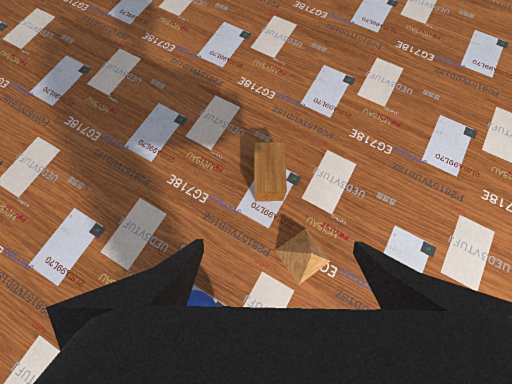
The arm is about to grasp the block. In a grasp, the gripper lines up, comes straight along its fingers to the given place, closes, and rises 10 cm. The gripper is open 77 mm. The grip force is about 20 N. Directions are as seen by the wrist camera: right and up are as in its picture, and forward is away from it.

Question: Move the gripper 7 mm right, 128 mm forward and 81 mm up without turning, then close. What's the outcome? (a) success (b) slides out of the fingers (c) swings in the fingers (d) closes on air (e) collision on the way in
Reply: d
